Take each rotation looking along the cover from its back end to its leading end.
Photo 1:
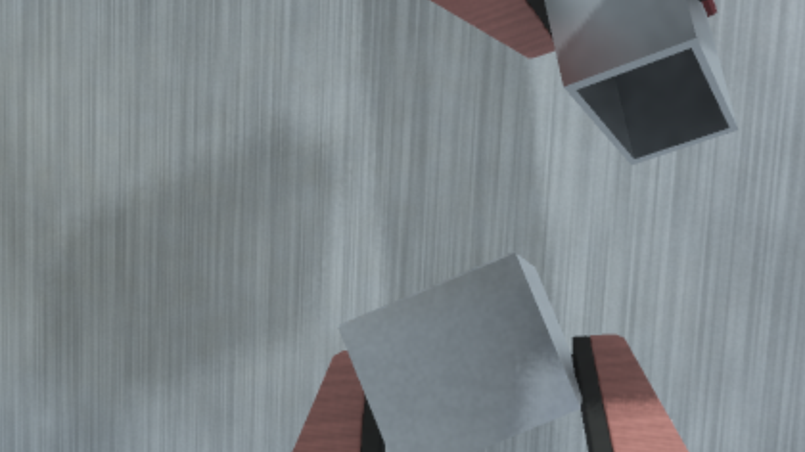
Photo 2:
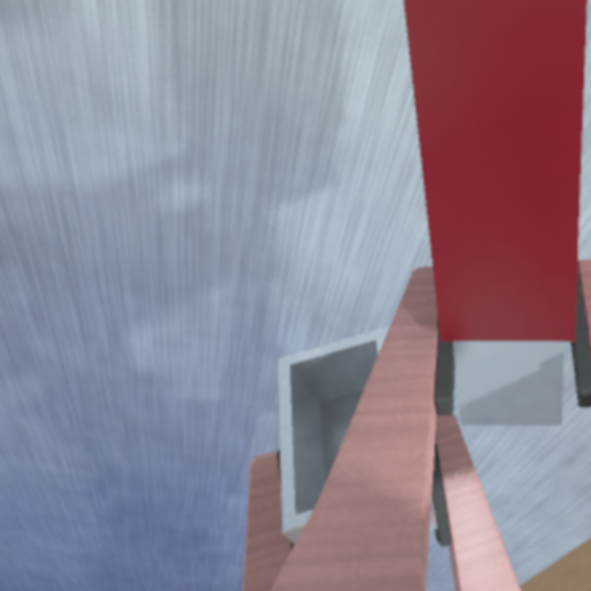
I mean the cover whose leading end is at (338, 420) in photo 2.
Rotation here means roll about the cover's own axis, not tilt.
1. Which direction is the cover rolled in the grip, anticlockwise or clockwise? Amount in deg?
8° anticlockwise
